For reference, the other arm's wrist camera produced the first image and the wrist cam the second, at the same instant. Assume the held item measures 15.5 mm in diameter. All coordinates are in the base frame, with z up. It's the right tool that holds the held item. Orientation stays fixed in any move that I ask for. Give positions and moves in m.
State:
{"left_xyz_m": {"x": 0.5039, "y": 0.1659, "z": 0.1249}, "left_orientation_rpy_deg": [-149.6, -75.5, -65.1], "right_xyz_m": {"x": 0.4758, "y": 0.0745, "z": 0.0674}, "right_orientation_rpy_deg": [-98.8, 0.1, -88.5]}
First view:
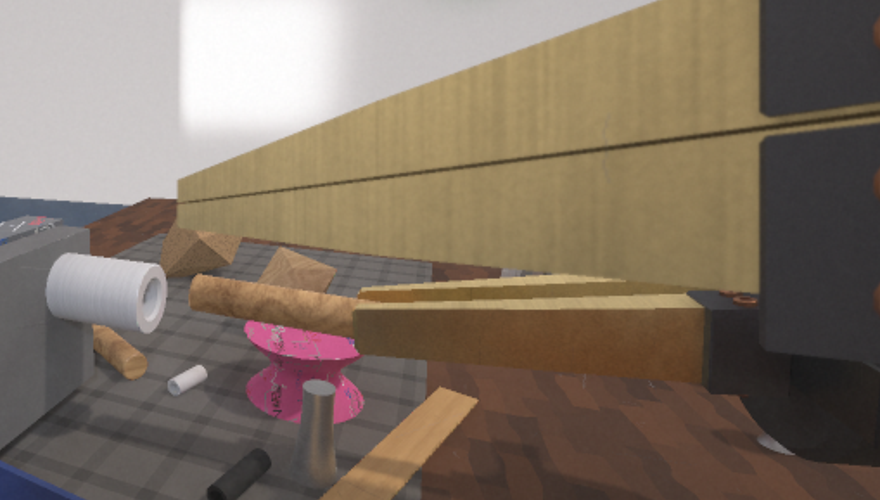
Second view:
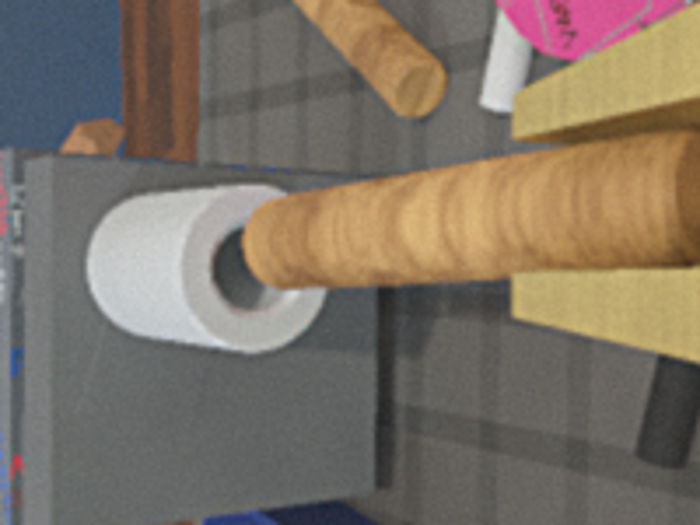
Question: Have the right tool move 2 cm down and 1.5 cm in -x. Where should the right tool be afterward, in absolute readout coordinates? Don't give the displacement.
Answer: {"x": 0.4608, "y": 0.0745, "z": 0.0474}
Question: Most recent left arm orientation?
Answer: [-149.6, -75.5, -65.1]
